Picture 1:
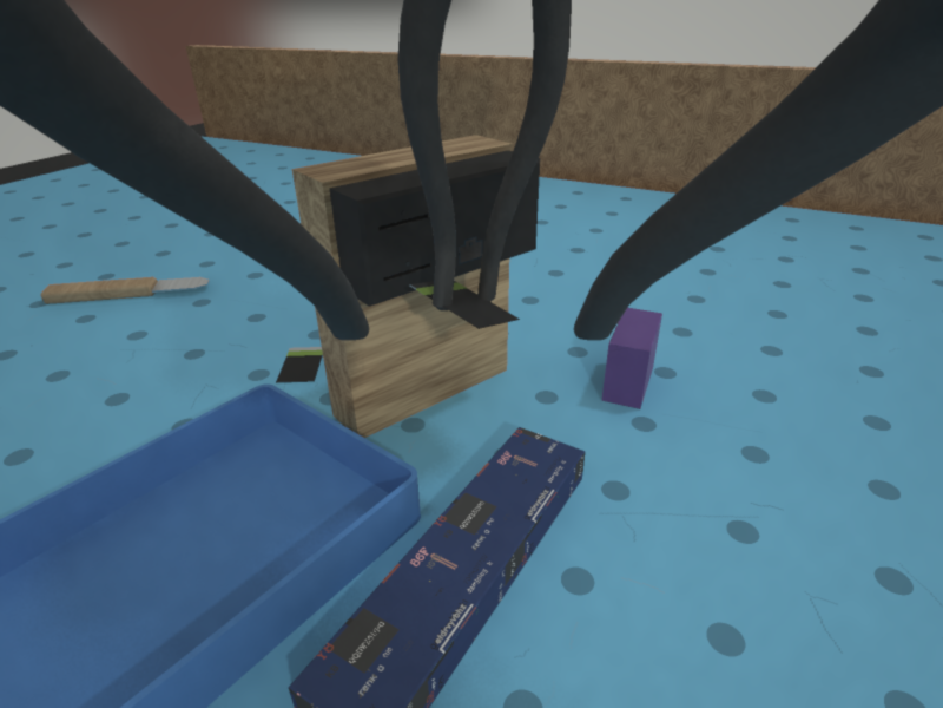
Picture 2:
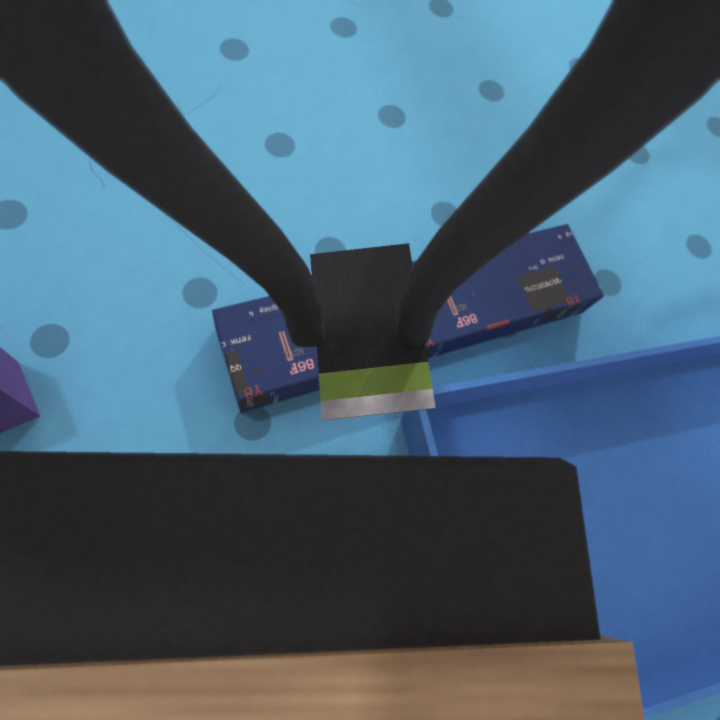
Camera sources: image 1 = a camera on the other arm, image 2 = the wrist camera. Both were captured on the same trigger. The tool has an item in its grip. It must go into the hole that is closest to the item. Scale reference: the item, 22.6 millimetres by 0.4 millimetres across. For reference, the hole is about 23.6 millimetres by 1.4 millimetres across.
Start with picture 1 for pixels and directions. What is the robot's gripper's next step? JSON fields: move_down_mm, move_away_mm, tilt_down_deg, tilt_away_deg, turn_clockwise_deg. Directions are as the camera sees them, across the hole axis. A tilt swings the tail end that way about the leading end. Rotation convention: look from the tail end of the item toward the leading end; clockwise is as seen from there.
{"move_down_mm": 1.0, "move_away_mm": -1.6, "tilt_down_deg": -2, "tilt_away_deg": -6, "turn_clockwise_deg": -12}
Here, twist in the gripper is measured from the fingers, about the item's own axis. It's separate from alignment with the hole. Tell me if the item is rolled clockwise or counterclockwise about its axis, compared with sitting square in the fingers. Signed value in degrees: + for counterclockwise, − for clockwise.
-3
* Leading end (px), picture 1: [431, 282]
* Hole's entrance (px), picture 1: [407, 272]
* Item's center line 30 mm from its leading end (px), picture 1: [482, 313]
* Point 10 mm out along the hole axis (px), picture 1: [421, 279]
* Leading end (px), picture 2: [378, 414]
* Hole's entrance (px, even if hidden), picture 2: [390, 485]
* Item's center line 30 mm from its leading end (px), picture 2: [363, 285]
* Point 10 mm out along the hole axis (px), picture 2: [388, 433]
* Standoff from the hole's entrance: 14 mm
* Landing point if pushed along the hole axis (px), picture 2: [380, 485]
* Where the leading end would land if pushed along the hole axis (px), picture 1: [411, 271]
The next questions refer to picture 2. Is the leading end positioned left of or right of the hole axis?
Left
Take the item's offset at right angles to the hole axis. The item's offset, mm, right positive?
-2 mm
